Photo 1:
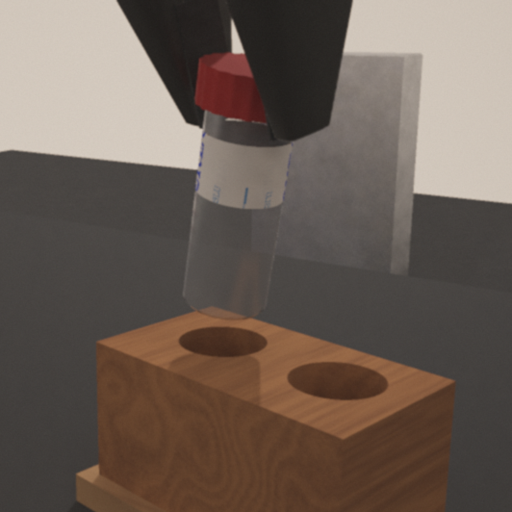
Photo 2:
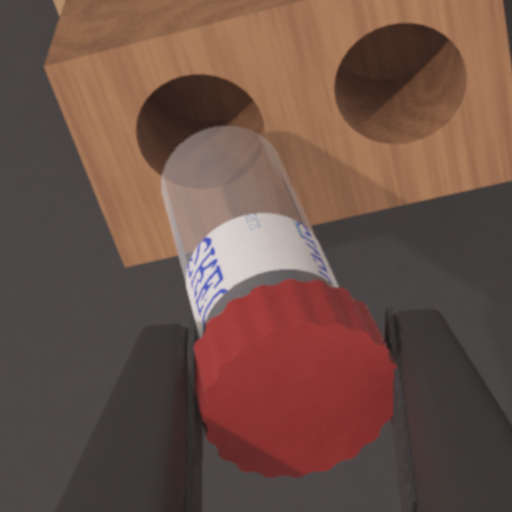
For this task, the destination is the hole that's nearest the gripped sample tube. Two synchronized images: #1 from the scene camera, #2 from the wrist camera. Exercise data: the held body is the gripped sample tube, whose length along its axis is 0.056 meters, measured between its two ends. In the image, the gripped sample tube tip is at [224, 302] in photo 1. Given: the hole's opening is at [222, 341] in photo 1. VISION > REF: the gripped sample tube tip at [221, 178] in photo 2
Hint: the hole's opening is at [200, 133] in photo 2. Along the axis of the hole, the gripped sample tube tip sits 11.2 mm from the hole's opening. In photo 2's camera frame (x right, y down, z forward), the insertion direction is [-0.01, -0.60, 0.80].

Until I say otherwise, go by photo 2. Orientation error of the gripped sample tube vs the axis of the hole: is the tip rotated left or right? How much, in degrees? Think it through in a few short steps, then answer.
Tip at [221, 178]
50 mm back along its center line: [291, 374]
If it were straight, that would be at [216, 383]
The difference has a component of 75.0 px right
At about 8.02 px/mm, that's 75.0 / 8.02 = 9.4 mm
Its tail end leans asin(9.4 / 50) = 11° that way, so its tip points left
Answer: 11 degrees left
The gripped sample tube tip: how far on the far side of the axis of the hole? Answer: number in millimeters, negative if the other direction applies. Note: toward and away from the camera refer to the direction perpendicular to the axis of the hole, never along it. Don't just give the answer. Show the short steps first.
Photo 2: tip at [221, 178], hole at [200, 133]
Photo 1: tip at [224, 302], hole at [222, 341]
Let g be the gap along the axis, d the offset away from photo 2's camera, and s the offset to the right in photo 2
s ≈ 3.7 mm
In photo 2 it looks 6.9 mm out along the axis: 0.47 g + 0.88 d - 0.02 s = 6.9
In photo 1 it looks 9.1 mm out along the axis: 0.94 g - 0.17 d - 0.3 s = 9.1
Solving: g = 11.2 mm, d = 1.9 mm
Answer: +1.9
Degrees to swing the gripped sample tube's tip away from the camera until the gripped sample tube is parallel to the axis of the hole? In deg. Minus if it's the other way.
-1
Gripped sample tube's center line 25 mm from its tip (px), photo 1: [238, 202]
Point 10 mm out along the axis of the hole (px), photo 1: [223, 301]
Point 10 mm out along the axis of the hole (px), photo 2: [198, 163]
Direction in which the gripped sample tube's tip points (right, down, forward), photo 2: [-0.20, -0.58, 0.79]
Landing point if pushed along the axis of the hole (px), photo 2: [222, 144]
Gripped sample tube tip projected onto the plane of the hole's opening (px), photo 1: [223, 347]
